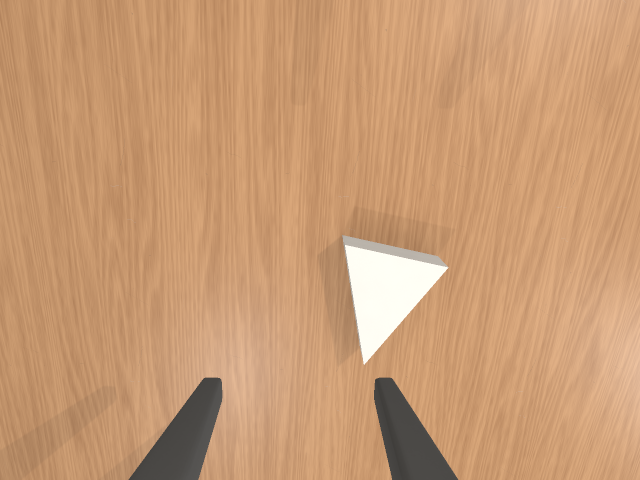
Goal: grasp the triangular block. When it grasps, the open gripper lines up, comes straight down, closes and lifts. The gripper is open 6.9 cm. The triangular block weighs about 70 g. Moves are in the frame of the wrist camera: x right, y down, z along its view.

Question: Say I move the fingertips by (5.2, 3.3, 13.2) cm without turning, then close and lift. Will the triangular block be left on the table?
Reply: Yes

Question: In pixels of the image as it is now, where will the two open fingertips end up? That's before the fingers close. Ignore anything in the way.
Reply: (329, 367) and (417, 367)

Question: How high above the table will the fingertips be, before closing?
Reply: 1.2 cm
